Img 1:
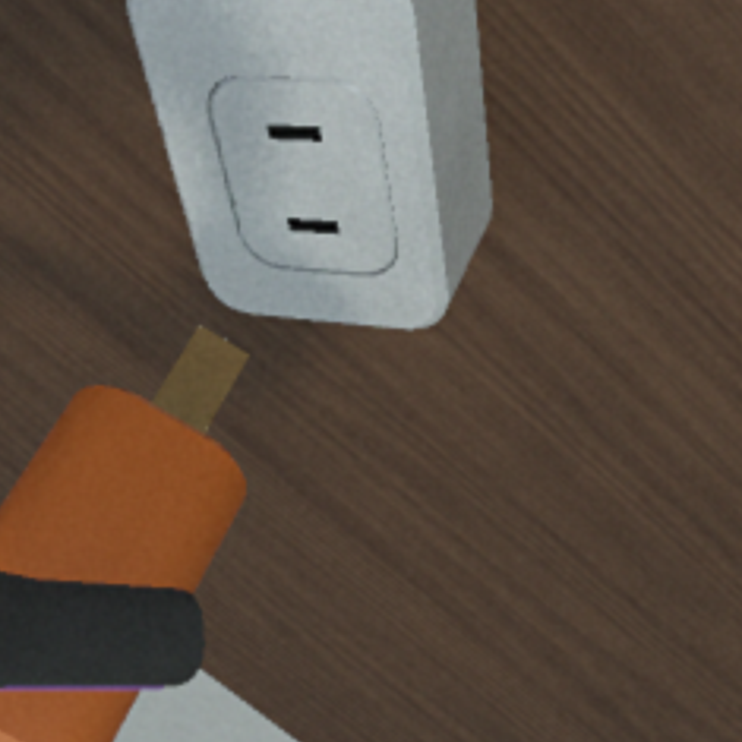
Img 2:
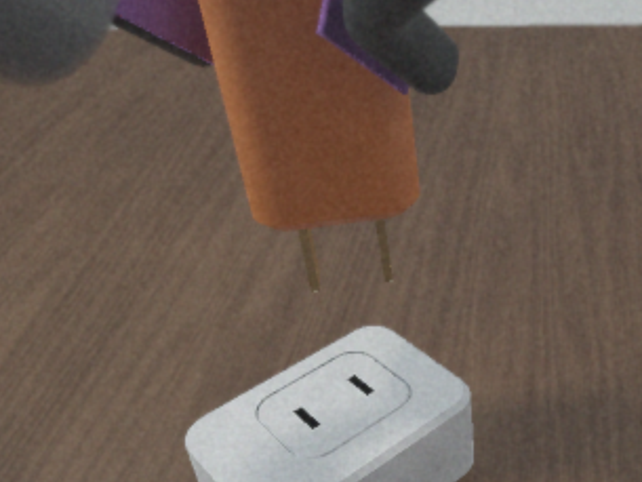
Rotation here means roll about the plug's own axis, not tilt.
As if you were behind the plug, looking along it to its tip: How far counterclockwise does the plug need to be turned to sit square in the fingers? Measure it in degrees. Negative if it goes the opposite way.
-30
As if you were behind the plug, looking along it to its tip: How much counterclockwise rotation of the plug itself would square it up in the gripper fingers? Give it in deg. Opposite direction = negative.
-30
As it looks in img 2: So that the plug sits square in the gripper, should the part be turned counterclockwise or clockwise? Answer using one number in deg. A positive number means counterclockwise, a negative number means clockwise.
-30
